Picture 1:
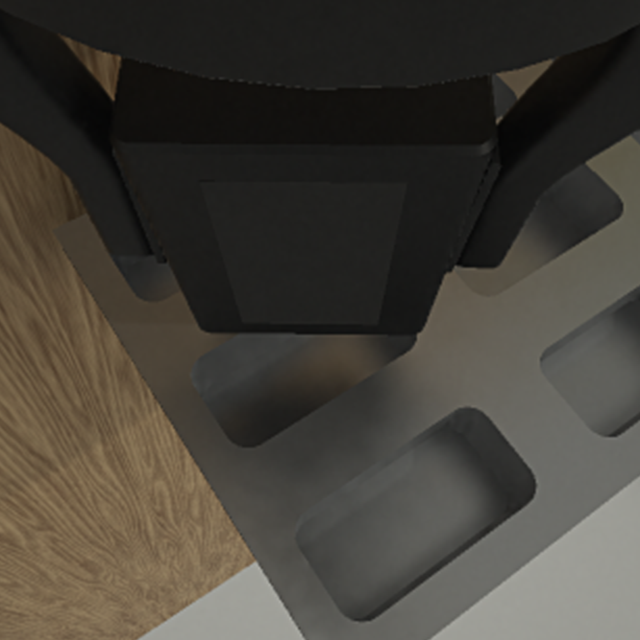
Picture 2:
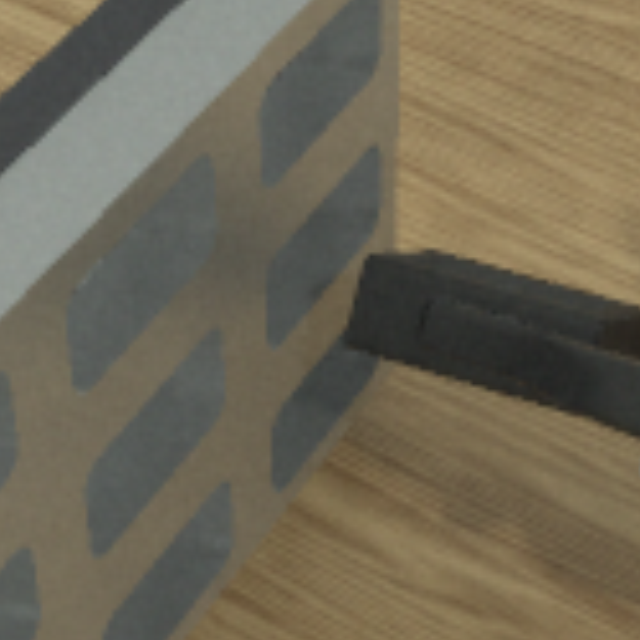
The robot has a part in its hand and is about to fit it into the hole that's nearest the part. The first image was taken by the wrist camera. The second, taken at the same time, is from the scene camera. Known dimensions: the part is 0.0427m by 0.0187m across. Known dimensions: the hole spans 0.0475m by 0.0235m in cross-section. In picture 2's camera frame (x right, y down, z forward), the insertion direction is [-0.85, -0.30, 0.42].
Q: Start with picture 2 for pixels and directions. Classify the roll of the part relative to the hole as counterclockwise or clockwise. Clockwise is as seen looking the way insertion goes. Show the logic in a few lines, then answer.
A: Across its leading end, its midline runs from [379, 338] to [400, 253]
Matched to the hole, that would run from [389, 329] to [390, 262]
So it's rolled about 35° clockwise
Answer: clockwise
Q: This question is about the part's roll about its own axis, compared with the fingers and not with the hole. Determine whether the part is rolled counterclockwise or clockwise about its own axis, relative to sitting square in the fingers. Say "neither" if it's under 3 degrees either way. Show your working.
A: Across its leading end, its midline runs from [379, 338] to [400, 253]
Square in the fingers, that would run from [379, 338] to [400, 253]
So it's rolled about 0°
Answer: neither
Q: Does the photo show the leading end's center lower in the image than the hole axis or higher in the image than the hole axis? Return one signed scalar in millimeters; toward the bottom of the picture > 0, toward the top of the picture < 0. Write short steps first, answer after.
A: Leading end at [389, 296], hole at [325, 245]
Gap along the axis ≈ 16.2 mm
Pushed straight in, it lands at [316, 272]
Its miss has a component of 28.2 px toward the bottom of the picture
Scale that way ≈ 5.04 px/mm
Offset = 28.2 / 5.04 = 5.6 mm
Answer: 5.6
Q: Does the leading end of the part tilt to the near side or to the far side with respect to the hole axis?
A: near side
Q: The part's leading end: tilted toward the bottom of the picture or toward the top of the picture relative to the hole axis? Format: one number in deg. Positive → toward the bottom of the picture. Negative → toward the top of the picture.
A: 2
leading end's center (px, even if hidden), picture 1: [311, 291]
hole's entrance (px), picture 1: [306, 353]
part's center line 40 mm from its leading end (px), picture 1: [305, 129]
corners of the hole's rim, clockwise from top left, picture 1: [181, 367], [364, 262], [426, 339], [240, 457]
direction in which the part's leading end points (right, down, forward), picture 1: [0.01, 0.31, 0.95]
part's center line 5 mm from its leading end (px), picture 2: [413, 303]
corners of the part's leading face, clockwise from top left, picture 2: [364, 256], [433, 251], [413, 332], [342, 344]
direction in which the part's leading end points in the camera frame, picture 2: [-0.88, -0.27, 0.39]
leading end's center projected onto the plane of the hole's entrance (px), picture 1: [309, 330]
